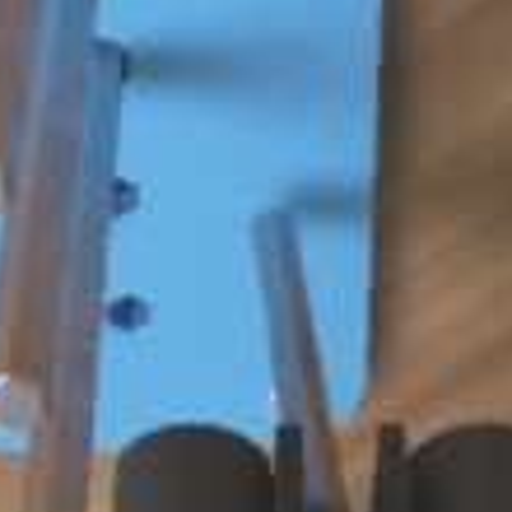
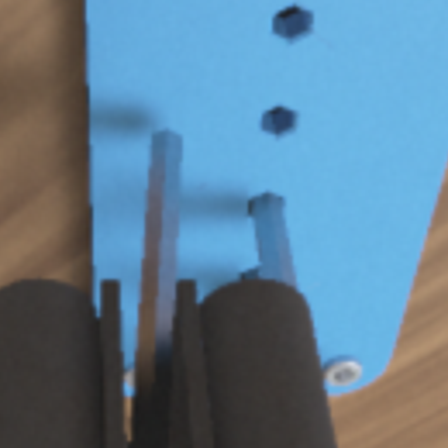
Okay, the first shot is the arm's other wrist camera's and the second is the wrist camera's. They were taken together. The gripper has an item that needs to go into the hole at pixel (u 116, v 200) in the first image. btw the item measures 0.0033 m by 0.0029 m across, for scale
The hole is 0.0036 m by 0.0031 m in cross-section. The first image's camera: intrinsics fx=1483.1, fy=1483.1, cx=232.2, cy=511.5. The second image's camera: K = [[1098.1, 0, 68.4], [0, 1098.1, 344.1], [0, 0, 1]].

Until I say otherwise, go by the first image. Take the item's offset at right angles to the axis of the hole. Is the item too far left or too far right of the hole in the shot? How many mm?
Right, 10.6 mm
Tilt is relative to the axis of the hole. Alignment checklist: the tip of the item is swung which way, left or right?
left
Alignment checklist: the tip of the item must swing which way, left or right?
right
